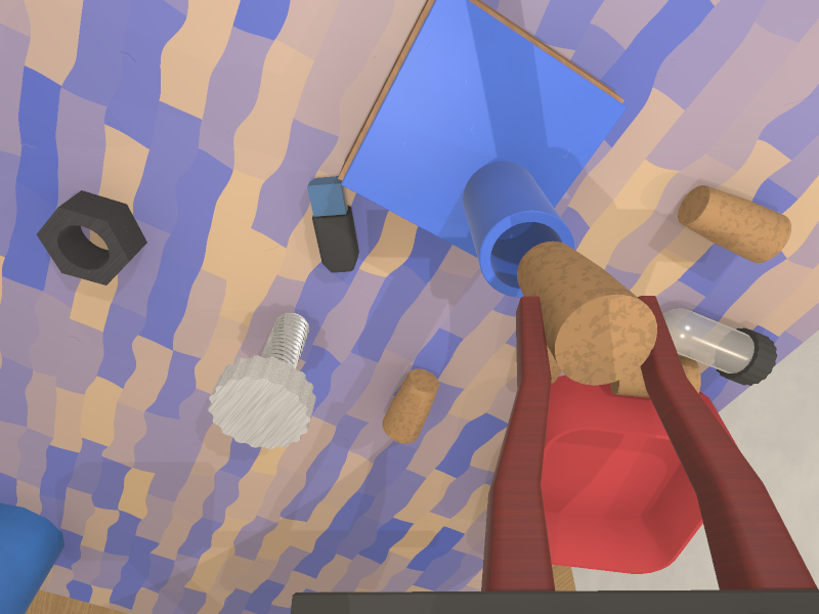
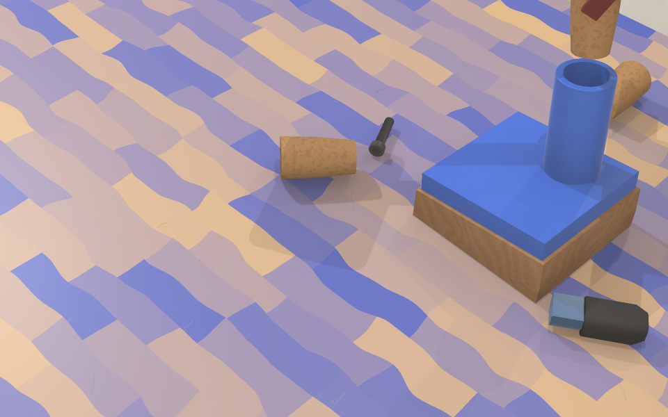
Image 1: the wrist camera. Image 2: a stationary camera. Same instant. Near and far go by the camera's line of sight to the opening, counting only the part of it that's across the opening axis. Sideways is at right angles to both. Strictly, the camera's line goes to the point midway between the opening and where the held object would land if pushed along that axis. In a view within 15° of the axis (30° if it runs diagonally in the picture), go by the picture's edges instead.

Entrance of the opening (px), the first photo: (527, 256)

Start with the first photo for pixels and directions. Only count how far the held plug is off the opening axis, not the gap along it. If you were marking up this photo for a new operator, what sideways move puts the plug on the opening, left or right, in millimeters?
Left, 4 mm

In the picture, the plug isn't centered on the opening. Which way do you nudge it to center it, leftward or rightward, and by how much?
Leftward, 4 mm
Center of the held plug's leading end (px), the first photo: (547, 271)

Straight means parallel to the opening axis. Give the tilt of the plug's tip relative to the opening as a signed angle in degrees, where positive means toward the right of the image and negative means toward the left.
-6°

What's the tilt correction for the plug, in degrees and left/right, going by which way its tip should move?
6° right
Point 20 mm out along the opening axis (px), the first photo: (540, 285)
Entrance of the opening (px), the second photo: (586, 74)
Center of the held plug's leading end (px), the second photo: (590, 50)
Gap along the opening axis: 11 mm

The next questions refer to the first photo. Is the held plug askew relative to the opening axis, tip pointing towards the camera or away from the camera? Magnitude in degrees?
0°
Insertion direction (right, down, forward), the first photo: [0.00, -0.49, 0.87]
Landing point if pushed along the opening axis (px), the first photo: (540, 256)
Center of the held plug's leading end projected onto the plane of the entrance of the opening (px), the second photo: (587, 69)
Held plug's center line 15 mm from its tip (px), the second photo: (593, 22)
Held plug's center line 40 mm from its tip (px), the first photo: (601, 336)

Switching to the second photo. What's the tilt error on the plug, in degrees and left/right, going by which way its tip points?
3° right

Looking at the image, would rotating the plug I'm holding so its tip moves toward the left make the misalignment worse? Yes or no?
No
